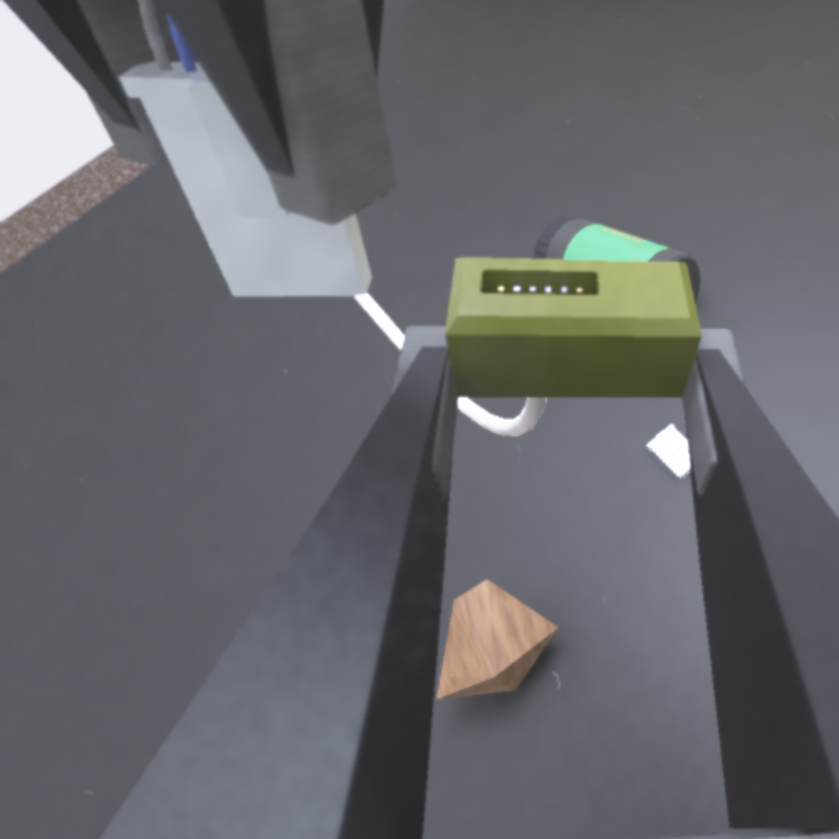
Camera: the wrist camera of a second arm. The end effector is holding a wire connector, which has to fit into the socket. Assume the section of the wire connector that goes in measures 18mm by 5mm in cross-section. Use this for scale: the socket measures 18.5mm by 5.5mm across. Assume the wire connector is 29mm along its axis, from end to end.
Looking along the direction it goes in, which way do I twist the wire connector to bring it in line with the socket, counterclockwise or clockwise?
Twist it 2° clockwise.
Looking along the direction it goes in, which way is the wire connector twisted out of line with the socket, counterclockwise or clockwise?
It's twisted 2° counterclockwise out of line.
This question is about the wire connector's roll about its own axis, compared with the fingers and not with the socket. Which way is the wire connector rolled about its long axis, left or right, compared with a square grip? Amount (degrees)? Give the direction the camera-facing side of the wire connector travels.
right, 30°
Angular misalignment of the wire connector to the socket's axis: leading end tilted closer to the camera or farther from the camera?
closer
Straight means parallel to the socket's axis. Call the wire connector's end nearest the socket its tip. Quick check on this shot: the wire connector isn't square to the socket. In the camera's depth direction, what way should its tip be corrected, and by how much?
Away from the camera, 8°
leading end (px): (305, 287)
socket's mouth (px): (540, 282)
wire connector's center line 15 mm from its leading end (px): (269, 189)
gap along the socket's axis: 2.0 mm
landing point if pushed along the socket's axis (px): (309, 297)
